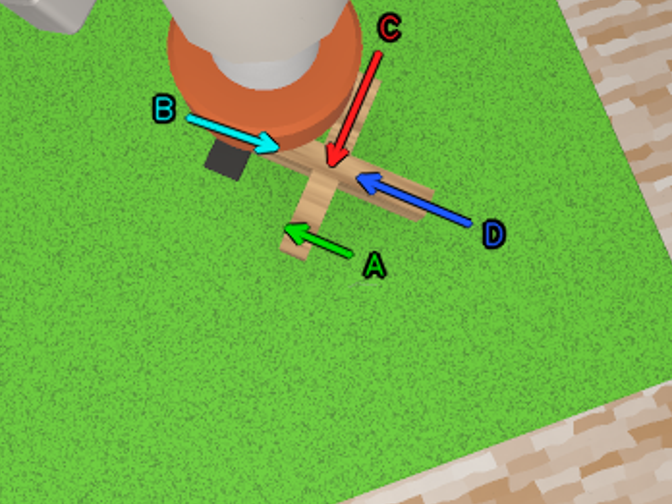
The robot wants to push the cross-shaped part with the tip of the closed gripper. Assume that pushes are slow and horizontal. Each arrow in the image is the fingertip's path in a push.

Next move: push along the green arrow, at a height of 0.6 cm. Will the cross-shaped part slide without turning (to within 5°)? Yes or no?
No
